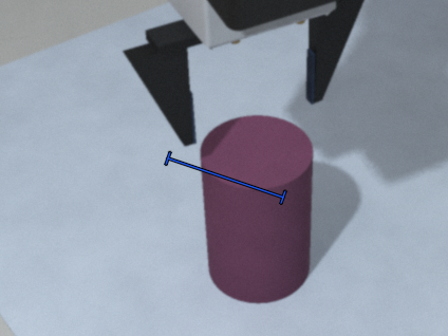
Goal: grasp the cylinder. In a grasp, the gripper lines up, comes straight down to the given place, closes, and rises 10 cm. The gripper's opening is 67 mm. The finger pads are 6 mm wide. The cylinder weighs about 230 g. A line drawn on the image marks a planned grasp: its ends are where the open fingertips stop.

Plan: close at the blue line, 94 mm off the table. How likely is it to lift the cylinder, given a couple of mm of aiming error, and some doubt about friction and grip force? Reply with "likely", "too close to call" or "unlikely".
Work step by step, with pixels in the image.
Open fingertips: (168, 158) and (283, 197)
Way in: clear.
Between the pads: nothing. They close 4 mm short of it.
Answer: unlikely
